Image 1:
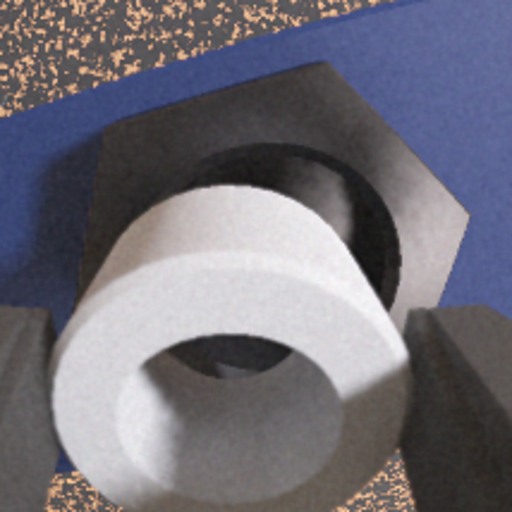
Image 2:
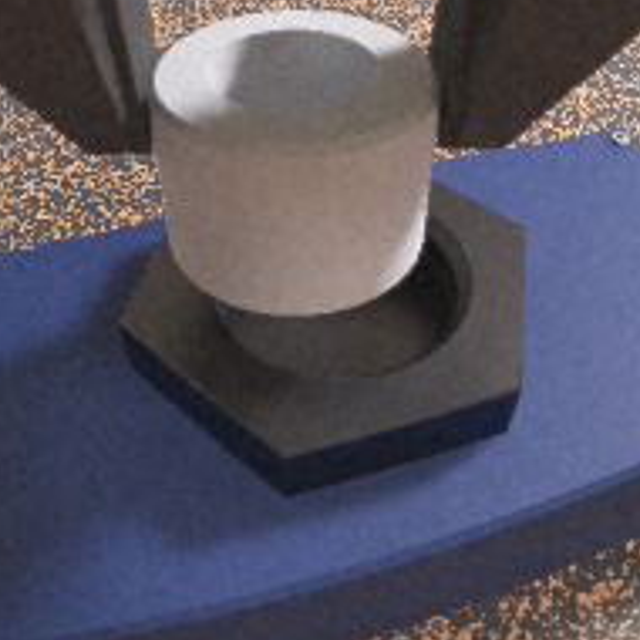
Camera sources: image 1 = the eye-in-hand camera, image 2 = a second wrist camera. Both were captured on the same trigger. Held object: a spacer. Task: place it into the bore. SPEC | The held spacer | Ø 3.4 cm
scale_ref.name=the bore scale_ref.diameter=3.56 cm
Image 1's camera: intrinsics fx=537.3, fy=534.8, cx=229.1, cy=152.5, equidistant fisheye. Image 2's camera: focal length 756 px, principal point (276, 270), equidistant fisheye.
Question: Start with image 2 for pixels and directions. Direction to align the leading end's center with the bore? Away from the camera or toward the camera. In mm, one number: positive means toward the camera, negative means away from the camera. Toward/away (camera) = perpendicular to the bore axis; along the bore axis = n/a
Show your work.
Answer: Image 2: leading end at (295, 222), bore at (336, 270)
Image 1: leading end at (229, 314), bore at (269, 277)
Let g be the gap along the axis, d the offset away from image 2's camera, and s the offset to the right in image 2
s ≈ -5.5 mm
In image 2 it looks 6.3 mm out along the axis: 0.72 g + 0.7 d + 0.02 s = 6.3
In image 1 it looks 4.1 mm out along the axis: 0.4 g - 0.9 d + 0.16 s = 4.1
Solving: g = 10.0 mm, d = -1.1 mm
Answer: -1.1
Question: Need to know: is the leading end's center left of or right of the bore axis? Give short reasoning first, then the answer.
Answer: Leading end at (295, 222), bore at (336, 270)
Gap along the axis ≈ 10.0 mm
Pushed straight in, it lands at (297, 275)
Its miss has a component of 38.8 px left
Scale that way ≈ 7.0 px/mm
Offset = 38.8 / 7.0 = 5.5 mm
Answer: Left
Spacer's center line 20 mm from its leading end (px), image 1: (229, 406)
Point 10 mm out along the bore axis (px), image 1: (273, 308)
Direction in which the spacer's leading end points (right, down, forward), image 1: [0.00, -0.17, 0.99]
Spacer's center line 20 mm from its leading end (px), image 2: (294, 92)
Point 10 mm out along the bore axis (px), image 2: (337, 217)
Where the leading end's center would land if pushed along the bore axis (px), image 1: (230, 282)
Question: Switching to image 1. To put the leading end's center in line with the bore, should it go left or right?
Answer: Right
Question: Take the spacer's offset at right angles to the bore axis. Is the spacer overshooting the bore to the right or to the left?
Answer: left
